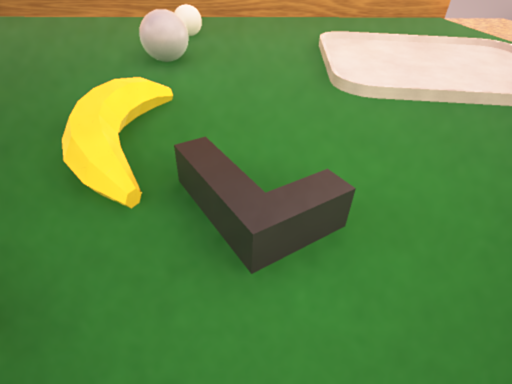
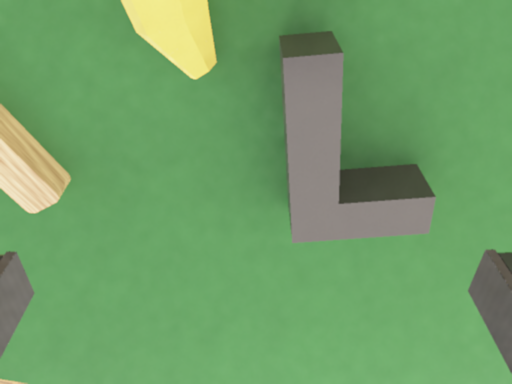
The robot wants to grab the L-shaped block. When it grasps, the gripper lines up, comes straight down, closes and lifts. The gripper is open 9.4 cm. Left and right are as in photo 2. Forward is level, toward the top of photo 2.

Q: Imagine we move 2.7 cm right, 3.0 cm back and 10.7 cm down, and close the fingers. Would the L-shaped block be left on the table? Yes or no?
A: No

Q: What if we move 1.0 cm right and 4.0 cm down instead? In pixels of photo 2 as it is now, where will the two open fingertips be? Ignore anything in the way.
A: (121, 167) and (450, 166)

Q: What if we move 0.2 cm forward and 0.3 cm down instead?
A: (30, 252) and (471, 251)

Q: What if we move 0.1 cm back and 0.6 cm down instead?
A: (40, 254) and (461, 253)

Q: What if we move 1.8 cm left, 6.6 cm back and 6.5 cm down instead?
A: (98, 269) and (322, 268)
